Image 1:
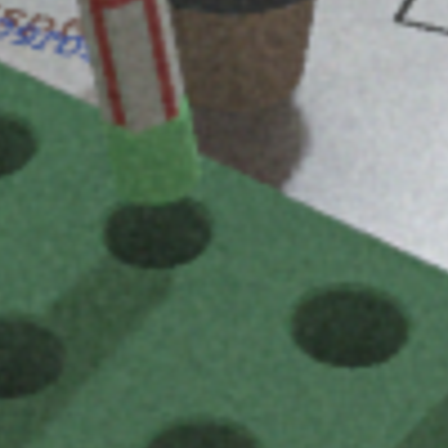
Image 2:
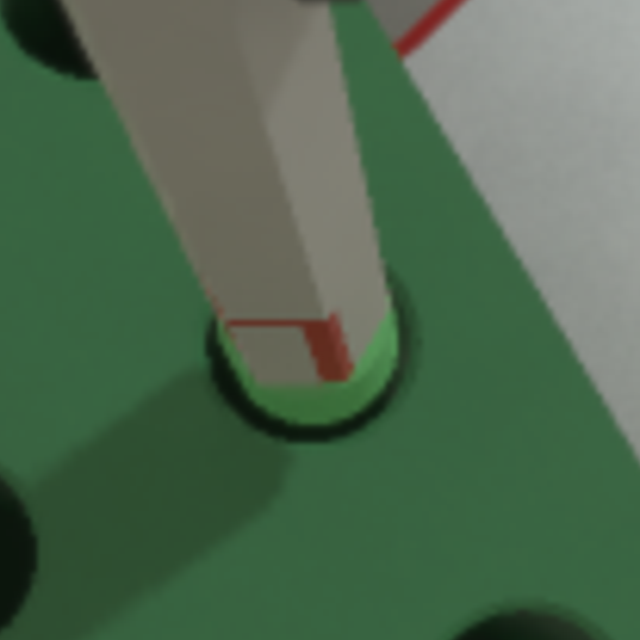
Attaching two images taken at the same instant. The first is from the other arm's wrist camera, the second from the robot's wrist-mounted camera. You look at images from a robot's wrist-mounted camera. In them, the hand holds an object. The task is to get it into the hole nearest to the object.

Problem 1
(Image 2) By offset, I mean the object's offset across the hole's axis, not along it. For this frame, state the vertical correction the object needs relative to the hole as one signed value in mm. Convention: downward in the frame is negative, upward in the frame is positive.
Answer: +1.2 mm

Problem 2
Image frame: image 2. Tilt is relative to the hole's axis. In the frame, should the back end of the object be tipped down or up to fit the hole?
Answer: down

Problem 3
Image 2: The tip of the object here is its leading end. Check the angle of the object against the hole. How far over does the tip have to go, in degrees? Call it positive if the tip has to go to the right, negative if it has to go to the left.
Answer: -7°

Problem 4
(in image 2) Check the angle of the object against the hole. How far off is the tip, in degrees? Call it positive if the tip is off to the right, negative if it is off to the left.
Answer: +7°

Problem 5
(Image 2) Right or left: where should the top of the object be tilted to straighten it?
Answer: right
